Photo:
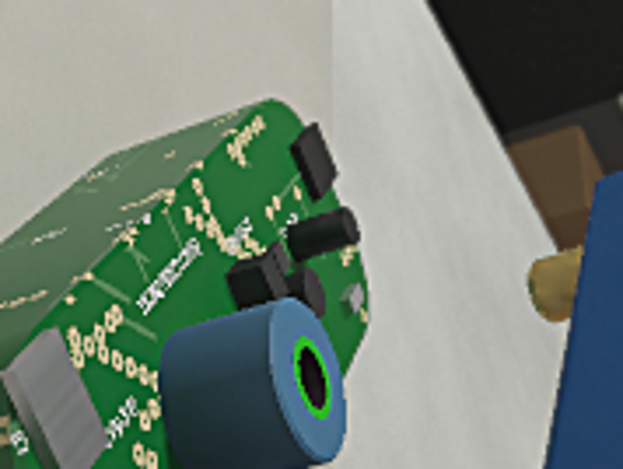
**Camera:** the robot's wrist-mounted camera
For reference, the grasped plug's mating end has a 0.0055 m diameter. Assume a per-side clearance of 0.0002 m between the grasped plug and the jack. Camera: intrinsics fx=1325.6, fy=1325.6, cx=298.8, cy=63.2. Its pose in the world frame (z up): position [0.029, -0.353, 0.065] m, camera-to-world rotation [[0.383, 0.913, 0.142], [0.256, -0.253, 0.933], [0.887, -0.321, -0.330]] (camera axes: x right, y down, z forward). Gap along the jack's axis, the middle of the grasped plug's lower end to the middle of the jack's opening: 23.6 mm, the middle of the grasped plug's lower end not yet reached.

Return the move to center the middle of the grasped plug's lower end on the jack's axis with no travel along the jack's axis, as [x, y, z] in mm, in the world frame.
[3.4, 3.5, 0.0]

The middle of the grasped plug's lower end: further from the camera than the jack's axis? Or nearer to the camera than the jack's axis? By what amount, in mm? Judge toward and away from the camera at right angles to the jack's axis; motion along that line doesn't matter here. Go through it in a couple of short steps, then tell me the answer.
Tip at [535, 294], jack at [312, 378]
Gap along the axis ≈ 23.6 mm
Pushed straight in, it lands at [288, 363]
Its miss has a component of 19.5 px nearer to the camera
Scale that way ≈ 4.3 px/mm
Offset = 19.5 / 4.3 = 4.5 mm
So: 4.5 mm nearer

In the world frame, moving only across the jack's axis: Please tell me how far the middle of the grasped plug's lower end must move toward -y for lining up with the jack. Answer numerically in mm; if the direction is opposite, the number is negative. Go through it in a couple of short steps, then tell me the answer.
Move toward the bottom of the picture ≈ 1.8 mm, along [0.93, -0.38, 0.00]
Move further from the camera ≈ 4.5 mm, along [0.38, 0.93, 0.00]
y: 1.8 × -0.38 + 4.5 × 0.93 = 3.5 mm
So: -3.5

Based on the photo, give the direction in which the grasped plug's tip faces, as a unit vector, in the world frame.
[0.02, 0.03, -1.00]
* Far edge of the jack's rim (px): [323, 374]
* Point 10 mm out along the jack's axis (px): [410, 351]
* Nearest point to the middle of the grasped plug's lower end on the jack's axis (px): [553, 312]
